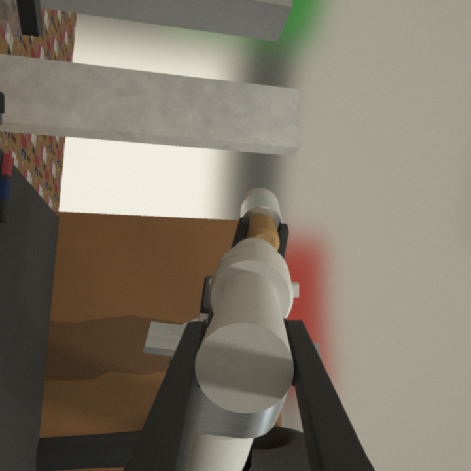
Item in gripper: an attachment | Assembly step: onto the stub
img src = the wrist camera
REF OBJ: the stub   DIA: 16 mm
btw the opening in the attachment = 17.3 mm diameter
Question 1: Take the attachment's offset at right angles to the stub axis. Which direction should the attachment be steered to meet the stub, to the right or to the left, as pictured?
It should be steered to the right.
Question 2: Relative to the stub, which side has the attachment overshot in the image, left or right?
Left
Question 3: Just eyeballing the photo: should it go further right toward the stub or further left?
It should go further right.
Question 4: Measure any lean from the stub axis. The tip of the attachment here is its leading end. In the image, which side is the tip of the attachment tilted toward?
Right
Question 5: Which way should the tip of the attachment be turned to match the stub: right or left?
Left
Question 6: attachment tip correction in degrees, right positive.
-2
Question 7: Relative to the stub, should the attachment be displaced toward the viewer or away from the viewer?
Away from the viewer
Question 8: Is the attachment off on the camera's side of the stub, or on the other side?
the camera's side
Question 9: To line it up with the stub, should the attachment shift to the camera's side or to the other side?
the other side
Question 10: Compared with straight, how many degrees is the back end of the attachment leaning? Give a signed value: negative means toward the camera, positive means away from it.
-10°
